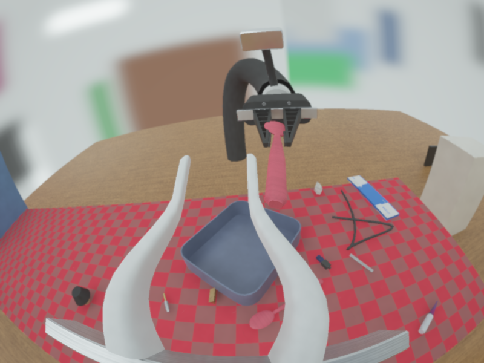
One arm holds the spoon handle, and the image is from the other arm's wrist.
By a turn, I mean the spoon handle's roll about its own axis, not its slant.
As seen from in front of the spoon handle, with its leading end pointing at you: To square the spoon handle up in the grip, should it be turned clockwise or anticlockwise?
anticlockwise
